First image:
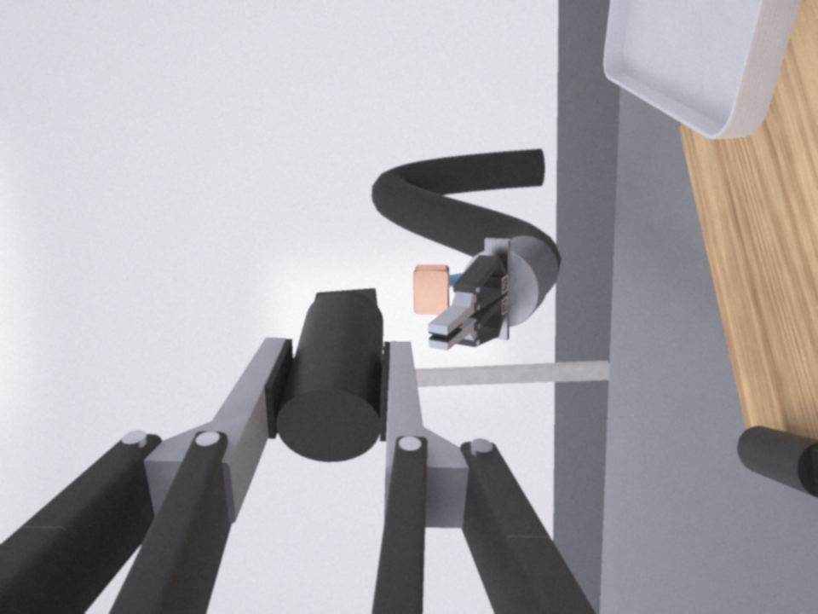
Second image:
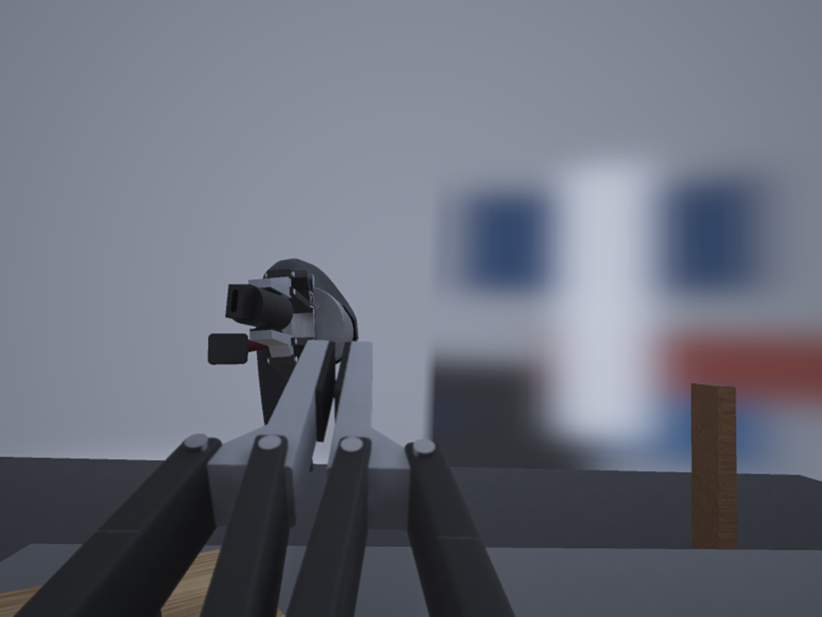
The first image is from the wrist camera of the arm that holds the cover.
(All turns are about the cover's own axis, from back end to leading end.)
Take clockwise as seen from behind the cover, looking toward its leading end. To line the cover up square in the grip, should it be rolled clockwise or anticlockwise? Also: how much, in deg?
7 degrees clockwise

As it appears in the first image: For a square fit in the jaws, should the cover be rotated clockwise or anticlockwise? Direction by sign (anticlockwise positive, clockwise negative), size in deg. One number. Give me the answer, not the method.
-7

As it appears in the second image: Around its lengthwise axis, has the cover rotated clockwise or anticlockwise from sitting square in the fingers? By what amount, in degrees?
7 degrees clockwise

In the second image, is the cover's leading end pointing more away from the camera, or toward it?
Toward
